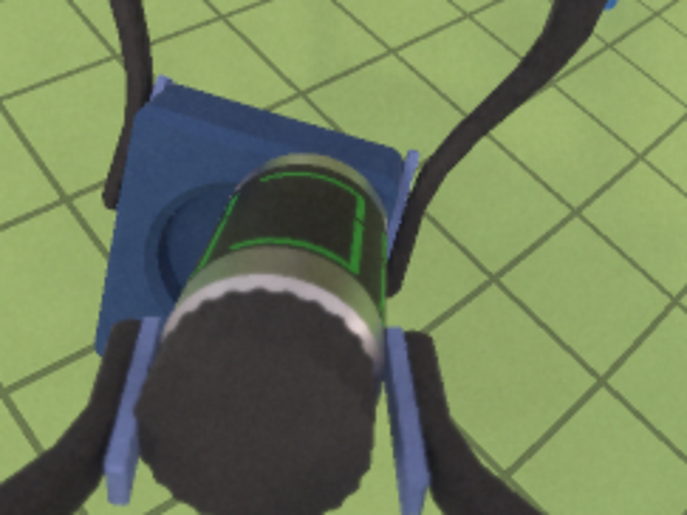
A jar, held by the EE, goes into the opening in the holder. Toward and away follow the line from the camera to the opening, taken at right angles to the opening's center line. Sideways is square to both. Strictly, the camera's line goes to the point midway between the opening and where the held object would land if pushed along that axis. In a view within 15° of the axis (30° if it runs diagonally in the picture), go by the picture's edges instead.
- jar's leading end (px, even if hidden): (306, 226)
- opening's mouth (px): (238, 274)
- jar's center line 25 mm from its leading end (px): (290, 291)
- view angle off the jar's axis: 23 degrees
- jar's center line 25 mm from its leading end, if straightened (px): (276, 298)
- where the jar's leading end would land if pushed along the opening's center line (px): (309, 220)
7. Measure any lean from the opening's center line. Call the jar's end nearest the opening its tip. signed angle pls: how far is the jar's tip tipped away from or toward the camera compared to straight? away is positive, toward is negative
+4°
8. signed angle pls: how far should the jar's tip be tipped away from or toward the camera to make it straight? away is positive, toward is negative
-4°
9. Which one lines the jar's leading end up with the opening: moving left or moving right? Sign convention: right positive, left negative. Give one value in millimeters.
-7.2
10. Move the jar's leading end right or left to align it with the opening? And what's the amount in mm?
7.2 mm left
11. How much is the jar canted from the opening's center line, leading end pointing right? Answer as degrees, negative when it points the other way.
-3
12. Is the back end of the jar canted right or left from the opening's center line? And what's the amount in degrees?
3 degrees right
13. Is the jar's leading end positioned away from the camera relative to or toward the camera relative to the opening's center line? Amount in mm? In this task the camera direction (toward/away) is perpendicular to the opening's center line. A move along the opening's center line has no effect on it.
16.3 mm toward
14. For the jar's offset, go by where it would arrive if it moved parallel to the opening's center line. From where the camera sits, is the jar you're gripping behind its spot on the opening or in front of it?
In front
